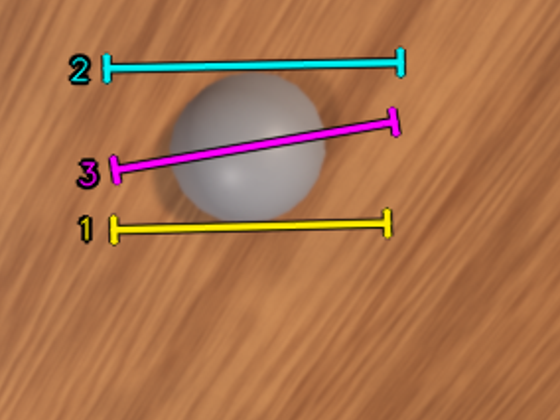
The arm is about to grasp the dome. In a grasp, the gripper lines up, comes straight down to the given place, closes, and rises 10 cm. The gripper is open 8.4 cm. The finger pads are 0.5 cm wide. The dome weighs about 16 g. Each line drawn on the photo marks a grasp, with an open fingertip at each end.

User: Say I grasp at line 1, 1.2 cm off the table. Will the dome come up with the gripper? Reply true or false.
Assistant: false
